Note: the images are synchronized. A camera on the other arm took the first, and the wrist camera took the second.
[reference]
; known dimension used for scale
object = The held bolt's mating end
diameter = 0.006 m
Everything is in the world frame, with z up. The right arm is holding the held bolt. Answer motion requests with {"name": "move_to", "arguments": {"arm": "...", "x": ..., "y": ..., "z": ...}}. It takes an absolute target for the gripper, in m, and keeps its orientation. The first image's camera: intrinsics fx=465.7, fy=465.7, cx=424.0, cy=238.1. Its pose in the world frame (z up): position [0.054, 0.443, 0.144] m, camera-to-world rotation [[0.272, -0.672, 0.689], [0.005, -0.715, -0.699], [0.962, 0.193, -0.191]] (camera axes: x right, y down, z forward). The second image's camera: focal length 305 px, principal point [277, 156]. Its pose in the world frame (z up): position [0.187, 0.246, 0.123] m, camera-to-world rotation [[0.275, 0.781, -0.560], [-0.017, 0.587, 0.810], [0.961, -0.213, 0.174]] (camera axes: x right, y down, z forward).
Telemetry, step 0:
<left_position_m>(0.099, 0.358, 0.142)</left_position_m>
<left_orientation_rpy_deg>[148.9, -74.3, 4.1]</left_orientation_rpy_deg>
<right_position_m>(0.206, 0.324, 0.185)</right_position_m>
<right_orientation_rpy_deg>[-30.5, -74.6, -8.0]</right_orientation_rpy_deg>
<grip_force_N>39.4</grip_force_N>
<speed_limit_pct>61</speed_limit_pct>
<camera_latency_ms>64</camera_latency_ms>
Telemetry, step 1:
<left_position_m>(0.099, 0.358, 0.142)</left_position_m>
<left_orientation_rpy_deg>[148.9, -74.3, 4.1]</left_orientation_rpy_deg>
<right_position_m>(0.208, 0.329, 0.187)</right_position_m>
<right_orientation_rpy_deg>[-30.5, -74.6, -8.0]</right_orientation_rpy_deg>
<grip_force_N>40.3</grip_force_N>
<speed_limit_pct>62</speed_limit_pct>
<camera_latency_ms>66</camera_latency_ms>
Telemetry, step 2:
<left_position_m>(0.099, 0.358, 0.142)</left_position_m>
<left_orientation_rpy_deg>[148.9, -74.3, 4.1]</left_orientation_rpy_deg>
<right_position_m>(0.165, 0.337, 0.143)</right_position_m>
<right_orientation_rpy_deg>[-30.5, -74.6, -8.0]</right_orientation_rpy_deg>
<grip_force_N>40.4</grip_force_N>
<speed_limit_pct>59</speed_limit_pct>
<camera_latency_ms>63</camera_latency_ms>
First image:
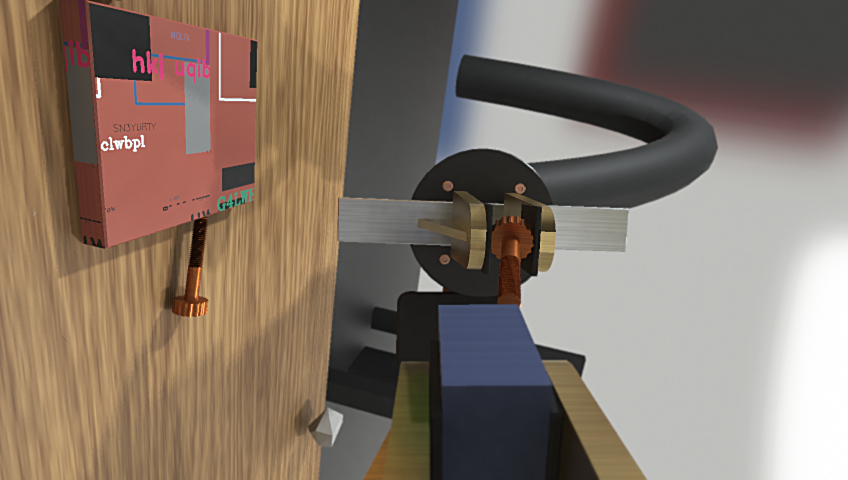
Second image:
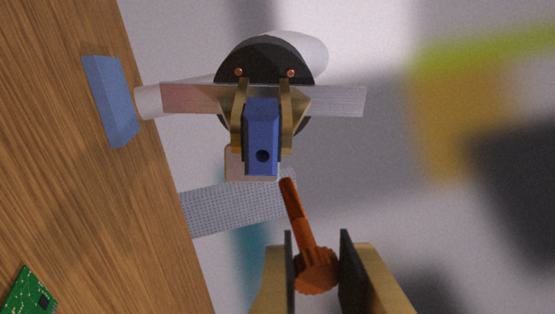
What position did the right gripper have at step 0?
(0.206, 0.324, 0.185)

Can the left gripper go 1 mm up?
{"name": "move_to", "arguments": {"arm": "left", "x": 0.099, "y": 0.358, "z": 0.143}}

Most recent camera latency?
63 ms
